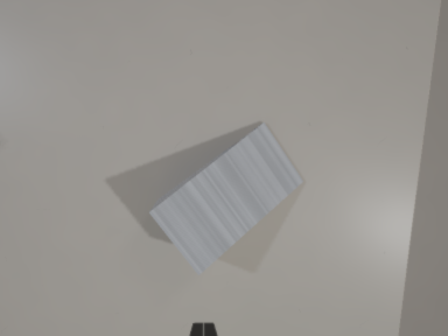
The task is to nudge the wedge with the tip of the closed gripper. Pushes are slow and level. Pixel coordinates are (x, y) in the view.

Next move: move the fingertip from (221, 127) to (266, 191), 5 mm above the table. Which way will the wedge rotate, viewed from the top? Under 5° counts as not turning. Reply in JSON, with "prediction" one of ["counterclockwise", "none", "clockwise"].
{"prediction": "clockwise"}
